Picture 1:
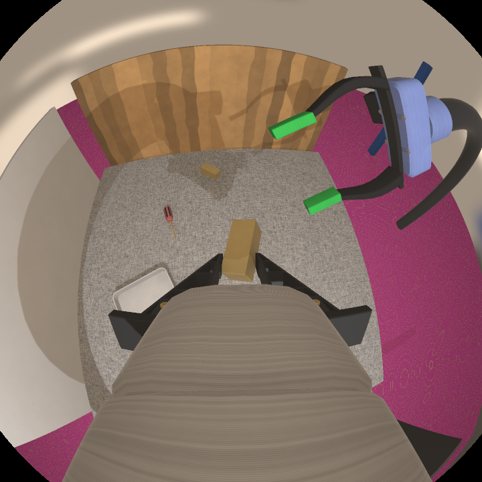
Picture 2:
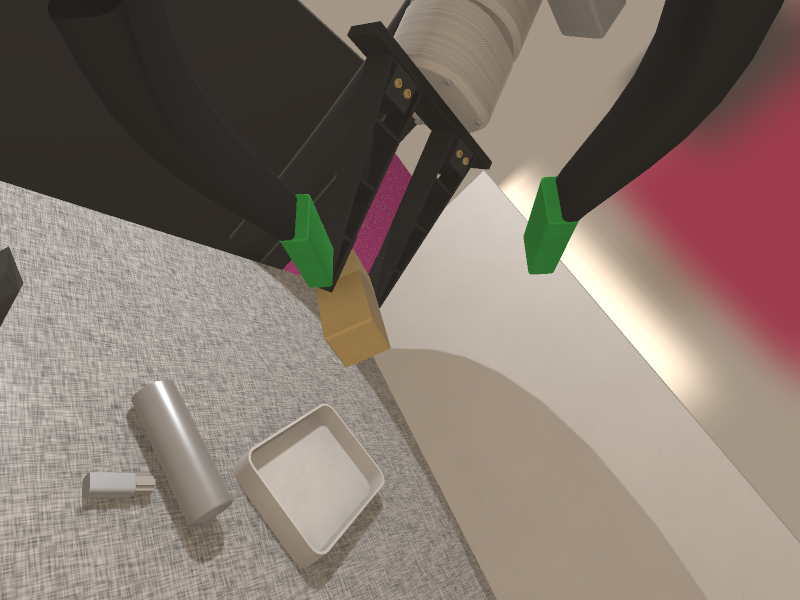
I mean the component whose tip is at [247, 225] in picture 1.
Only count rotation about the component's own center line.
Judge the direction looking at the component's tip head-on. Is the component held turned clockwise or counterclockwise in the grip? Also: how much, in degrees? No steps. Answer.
19 deg clockwise
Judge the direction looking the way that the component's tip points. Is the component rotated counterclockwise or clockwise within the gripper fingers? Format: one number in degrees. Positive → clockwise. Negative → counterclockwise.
-19
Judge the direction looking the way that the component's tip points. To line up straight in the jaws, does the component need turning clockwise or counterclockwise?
clockwise
